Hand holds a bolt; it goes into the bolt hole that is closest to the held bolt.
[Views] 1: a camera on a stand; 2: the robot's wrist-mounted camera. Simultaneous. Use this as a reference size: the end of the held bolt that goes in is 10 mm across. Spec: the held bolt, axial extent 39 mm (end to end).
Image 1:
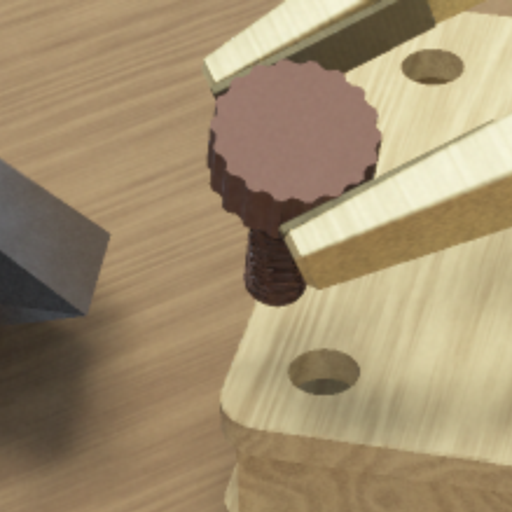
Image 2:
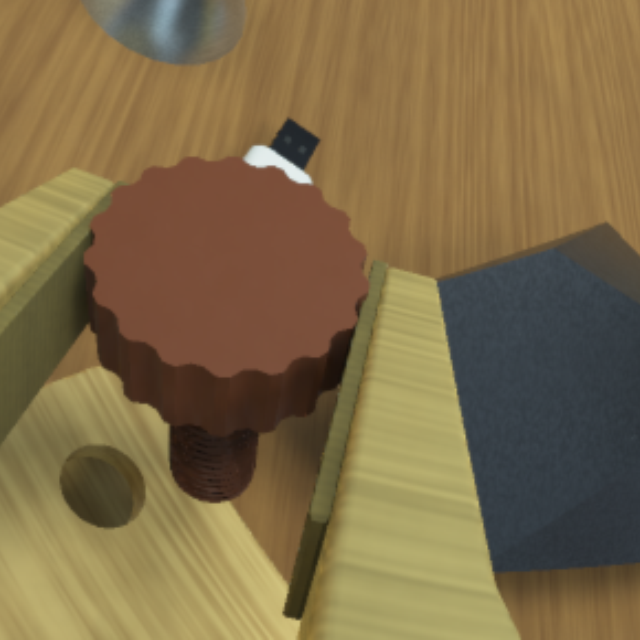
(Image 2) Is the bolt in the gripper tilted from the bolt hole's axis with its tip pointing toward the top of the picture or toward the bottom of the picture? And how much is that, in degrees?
5.1° down
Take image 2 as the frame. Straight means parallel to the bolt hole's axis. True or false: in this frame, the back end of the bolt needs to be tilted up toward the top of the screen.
False
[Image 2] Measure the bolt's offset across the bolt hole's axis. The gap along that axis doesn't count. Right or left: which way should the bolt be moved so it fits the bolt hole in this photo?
left
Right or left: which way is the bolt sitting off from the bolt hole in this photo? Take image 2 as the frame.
right
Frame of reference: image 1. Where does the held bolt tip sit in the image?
(275, 280)
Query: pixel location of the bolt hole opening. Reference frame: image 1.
(324, 371)
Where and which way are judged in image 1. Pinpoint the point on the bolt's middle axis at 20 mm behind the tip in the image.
(285, 207)
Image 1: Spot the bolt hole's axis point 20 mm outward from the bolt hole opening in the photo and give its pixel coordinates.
(322, 268)
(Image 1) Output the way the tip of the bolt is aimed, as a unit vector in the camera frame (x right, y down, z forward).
[-0.09, 0.44, 0.89]
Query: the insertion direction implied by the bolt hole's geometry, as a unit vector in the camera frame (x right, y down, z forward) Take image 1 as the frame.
[0.01, 0.72, 0.70]
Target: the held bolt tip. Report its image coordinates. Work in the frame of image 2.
(211, 467)
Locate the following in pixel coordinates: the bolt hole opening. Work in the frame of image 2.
(103, 485)
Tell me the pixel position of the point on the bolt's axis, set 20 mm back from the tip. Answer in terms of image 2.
(217, 378)
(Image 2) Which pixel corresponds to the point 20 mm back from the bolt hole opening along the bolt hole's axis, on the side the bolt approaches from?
(149, 440)
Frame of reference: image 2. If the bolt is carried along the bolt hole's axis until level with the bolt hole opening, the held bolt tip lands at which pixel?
(178, 492)
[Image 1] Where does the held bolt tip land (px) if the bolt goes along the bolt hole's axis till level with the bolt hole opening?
(277, 344)
